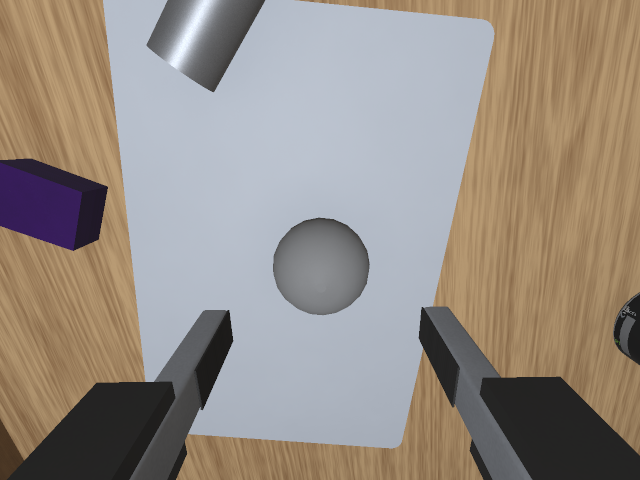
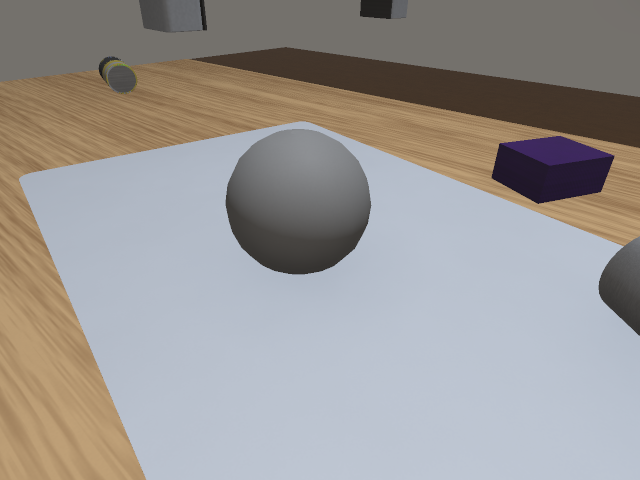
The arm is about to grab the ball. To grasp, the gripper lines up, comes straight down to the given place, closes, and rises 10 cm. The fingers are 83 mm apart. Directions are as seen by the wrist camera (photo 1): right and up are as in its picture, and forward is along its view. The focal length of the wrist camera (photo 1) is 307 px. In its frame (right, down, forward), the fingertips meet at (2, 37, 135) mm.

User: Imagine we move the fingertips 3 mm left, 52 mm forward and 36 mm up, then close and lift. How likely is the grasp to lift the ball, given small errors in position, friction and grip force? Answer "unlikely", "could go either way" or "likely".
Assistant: unlikely
